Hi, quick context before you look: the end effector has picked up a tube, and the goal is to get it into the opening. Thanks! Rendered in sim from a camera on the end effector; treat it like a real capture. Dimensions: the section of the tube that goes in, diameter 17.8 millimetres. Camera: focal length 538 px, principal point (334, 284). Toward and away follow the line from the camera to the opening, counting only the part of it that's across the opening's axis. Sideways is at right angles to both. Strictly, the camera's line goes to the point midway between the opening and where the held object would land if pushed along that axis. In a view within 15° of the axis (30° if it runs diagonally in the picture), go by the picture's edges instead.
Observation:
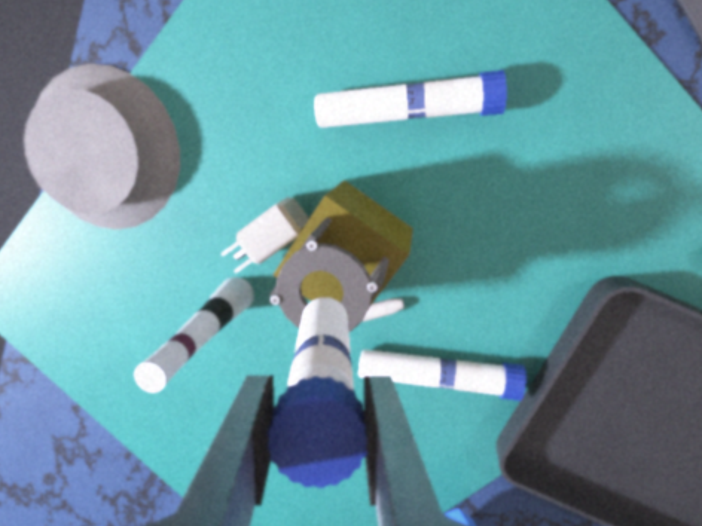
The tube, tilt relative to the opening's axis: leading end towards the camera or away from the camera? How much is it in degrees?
away, 10 deg

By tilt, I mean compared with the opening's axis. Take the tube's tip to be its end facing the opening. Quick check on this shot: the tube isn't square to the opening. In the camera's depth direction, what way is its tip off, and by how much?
Away from the camera, 10°

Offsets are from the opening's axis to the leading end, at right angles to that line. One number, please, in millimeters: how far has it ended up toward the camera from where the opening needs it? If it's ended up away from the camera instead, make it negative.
-1.8 mm

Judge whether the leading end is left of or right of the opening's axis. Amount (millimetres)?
right, 6.7 mm

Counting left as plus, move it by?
6.7 mm

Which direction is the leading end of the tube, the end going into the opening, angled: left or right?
left

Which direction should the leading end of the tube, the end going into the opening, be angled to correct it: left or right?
right

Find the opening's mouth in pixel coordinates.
(321, 292)

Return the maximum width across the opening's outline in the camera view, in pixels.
45 px

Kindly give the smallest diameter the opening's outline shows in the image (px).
42 px

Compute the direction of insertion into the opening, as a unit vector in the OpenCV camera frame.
[0.17, -0.31, 0.94]

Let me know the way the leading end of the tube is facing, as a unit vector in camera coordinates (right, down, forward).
[0.00, -0.21, 0.98]

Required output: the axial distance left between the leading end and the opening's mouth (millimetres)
18.3 mm

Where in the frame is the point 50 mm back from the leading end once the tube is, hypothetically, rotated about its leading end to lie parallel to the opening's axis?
(296, 376)

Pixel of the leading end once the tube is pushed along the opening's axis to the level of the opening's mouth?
(332, 302)

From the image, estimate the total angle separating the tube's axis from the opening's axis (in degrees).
11 deg
